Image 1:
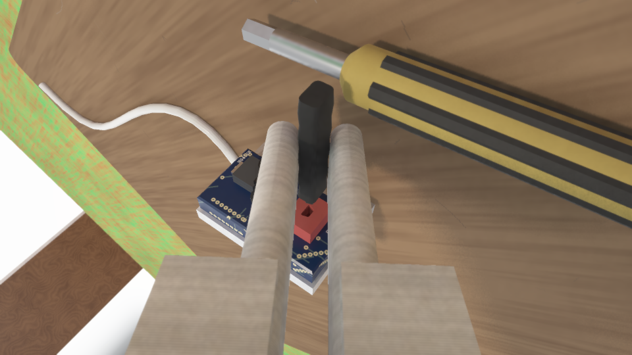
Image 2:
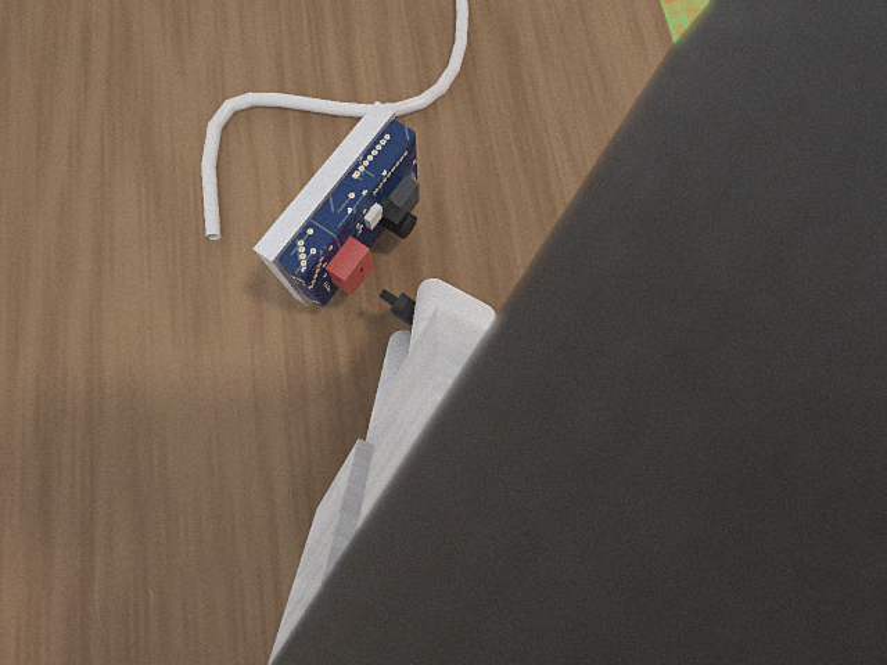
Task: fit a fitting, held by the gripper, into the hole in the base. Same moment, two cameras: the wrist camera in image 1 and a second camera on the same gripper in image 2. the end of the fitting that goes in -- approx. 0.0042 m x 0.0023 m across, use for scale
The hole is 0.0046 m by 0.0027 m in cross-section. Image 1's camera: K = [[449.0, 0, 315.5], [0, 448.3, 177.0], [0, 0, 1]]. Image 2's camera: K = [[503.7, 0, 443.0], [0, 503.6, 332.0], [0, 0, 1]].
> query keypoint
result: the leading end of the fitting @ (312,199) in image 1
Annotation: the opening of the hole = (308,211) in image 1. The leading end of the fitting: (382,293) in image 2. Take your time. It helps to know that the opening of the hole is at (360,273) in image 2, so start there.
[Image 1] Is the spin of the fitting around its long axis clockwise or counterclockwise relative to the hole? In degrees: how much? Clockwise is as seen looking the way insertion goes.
Counterclockwise, 2 degrees
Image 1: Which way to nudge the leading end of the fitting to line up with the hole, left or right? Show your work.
Tip at (312,199), hole at (308,211)
Gap along the axis ≈ 8.3 mm
Pushed straight in, it lands at (311,213)
Its miss has a component of 3.5 px right
Scale that way ≈ 3.12 px/mm
Offset = 3.5 / 3.12 = 1.1 mm
Final answer: Left
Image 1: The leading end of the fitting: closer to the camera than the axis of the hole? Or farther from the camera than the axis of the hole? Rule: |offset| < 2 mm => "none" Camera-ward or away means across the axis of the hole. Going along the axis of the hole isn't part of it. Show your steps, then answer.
Image 1: tip at (312,199), hole at (308,211)
Image 2: tip at (382,293), hole at (360,273)
Let g be the gap along the axis, d the offset away from image 1's camera, and s the offset to the right in image 1
s ≈ 1.1 mm
In image 1 it looks 3.6 mm out along the axis: 0.52 g + 0.86 d - 0.01 s = 3.6
In image 2 it looks 7.8 mm out along the axis: 0.95 g + 0.28 d + 0.11 s = 7.8
Solving: g = 8.3 mm, d = -0.8 mm
Final answer: none
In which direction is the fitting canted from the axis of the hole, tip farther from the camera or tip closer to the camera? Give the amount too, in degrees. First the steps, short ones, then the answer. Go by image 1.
Tip at (312,199)
30 mm back along its center line: (314,135)
If it were straight, that would be at (314,135)
The difference has a component of 0.0 px farther from the camera
At about 3.03 px/mm, that's 0.0 / 3.03 = 0.0 mm
Its rear end leans asin(0.0 / 30) = 0° that way
Final answer: 0 degrees
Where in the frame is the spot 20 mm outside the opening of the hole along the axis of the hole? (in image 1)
(309,175)
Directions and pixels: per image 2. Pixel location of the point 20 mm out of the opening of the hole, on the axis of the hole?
(420,313)
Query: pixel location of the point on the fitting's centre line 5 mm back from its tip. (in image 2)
(397,303)
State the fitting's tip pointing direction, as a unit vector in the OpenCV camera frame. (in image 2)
[-0.83, -0.55, 0.11]
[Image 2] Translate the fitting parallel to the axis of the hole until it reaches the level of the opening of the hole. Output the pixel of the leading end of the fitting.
(357,277)
